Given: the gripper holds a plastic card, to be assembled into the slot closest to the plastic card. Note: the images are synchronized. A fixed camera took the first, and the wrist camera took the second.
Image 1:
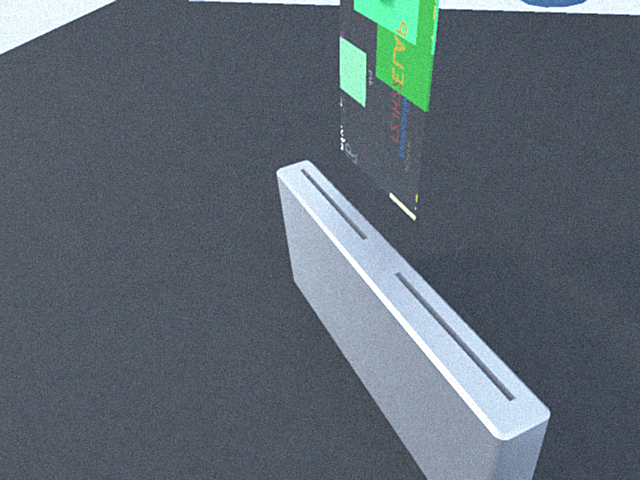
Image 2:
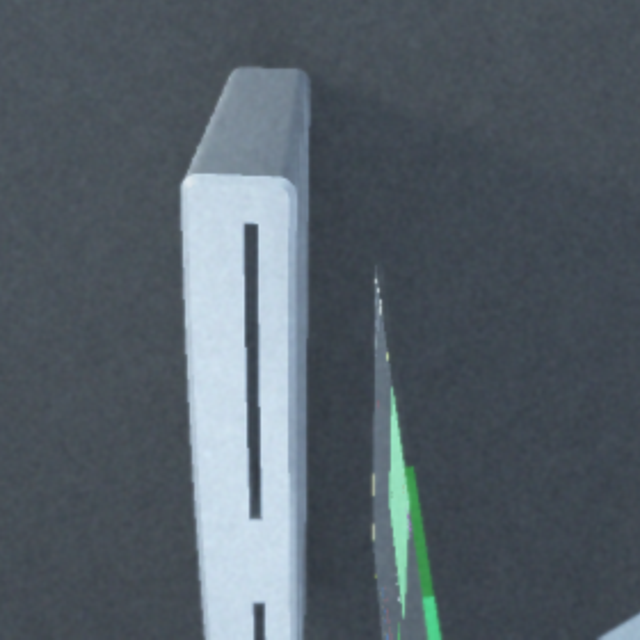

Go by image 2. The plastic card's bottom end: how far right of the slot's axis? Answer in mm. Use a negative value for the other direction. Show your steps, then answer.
Tip at (377, 416), slot at (252, 386)
Gap along the axis ≈ 3.4 mm
Pushed straight in, it lands at (376, 403)
Its miss has a component of 124.4 px right
Scale that way ≈ 6.81 px/mm
Offset = 124.4 / 6.81 = 18.3 mm
=> 18.3
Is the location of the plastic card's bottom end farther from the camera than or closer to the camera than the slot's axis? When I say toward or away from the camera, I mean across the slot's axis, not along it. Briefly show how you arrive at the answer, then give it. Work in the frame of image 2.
Image 2: tip at (377, 416), slot at (252, 386)
Image 1: tip at (375, 182), slot at (330, 200)
Let g be the gap along the axis, d the offset away from image 2's camera, and s the offset to the right in image 2
s ≈ 18.3 mm
In image 2 it looks 2.1 mm out along the axis: 0.56 g + 0.83 d - 0.09 s = 2.1
In image 1 it looks 5.3 mm out along the axis: 0.83 g - 0.52 d + 0.21 s = 5.3
Solving: g = 3.2 mm, d = 2.3 mm
=> farther
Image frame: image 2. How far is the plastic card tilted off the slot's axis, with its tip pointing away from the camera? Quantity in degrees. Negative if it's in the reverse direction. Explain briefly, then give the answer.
Tip at (377, 416)
30 mm back along its center line: (393, 559)
If it were straight, that would be at (386, 549)
The difference has a component of 10.3 px farther from the camera
At about 5.6 px/mm, that's 10.3 / 5.6 = 1.8 mm
Its rear end leans asin(1.8 / 30) = 3° that way, so its tip points closer to the camera
=> -3
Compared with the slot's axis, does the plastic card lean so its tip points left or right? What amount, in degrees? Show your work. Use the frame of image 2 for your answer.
Tip at (377, 416)
30 mm back along its center line: (393, 559)
If it were straight, that would be at (386, 549)
The difference has a component of 8.5 px right
At about 8.44 px/mm, that's 8.5 / 8.44 = 1.0 mm
Its rear end leans asin(1.0 / 30) = 2° that way, so its tip points left
=> left, 2 degrees
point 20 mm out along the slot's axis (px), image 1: (326, 154)
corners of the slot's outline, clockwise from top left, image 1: (300, 170), (304, 168), (367, 237), (362, 239)
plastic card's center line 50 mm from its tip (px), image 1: (380, 54)
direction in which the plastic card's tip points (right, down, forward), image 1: [0.04, 0.74, 0.67]
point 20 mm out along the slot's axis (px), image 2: (240, 465)
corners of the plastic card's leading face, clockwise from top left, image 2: (375, 272), (381, 271), (378, 532), (372, 532)
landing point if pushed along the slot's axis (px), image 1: (376, 189)
